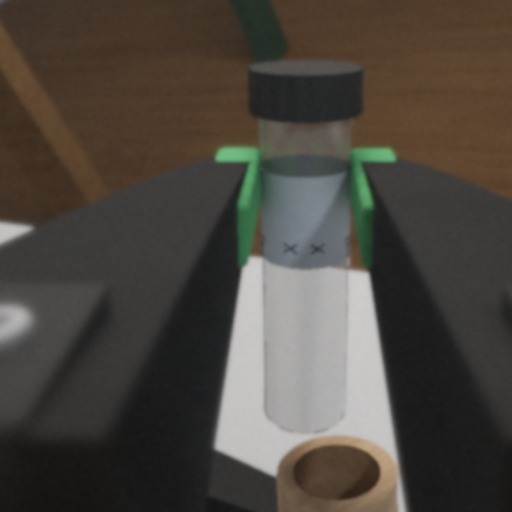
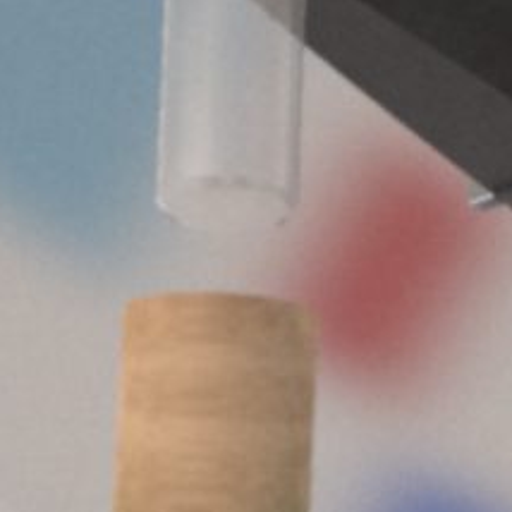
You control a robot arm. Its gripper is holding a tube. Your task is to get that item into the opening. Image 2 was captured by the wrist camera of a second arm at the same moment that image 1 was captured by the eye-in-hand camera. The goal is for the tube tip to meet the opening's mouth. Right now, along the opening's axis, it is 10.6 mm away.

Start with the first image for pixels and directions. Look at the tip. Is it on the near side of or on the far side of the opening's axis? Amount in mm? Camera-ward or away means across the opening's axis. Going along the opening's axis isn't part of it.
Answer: 4.1 mm to the far side

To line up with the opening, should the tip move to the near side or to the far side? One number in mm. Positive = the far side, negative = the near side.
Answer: -4.1

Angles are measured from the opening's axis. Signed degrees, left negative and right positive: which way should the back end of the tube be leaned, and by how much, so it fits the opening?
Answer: -3°

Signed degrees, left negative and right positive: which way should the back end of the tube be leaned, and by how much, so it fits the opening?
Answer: -3°

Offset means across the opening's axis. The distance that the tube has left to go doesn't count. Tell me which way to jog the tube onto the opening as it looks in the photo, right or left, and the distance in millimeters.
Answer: Right, 5.7 millimeters

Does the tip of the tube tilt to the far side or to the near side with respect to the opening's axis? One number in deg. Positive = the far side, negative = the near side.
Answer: +1
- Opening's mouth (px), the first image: (336, 470)
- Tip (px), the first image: (305, 411)
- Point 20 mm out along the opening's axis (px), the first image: (333, 378)
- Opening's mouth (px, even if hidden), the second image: (220, 316)
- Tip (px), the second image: (227, 211)
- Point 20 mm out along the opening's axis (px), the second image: (228, 152)
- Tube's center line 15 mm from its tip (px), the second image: (232, 85)
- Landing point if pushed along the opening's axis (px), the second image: (223, 302)
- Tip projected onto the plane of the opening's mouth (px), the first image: (307, 458)

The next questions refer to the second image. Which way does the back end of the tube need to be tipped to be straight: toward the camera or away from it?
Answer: The back end needs to be tipped toward the camera.

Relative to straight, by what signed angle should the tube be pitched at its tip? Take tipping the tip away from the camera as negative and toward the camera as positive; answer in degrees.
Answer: -3°
